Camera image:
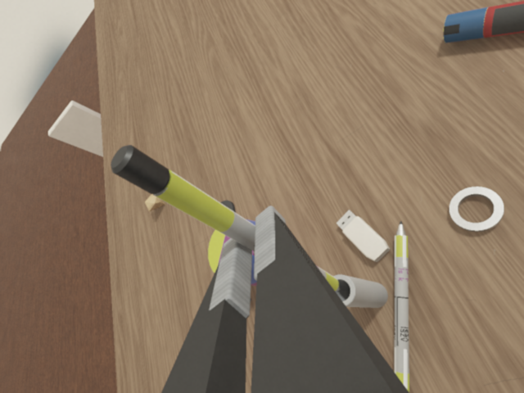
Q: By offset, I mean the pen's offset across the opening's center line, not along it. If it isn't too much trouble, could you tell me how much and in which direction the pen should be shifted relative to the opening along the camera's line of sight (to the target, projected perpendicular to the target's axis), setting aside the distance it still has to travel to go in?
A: 1.0 mm away from the camera
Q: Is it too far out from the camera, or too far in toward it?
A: Too far in toward the camera, 1.0 mm.
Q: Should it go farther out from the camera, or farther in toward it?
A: Farther out from the camera, 1.0 mm.
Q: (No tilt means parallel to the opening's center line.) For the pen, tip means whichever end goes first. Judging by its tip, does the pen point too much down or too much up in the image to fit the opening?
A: down
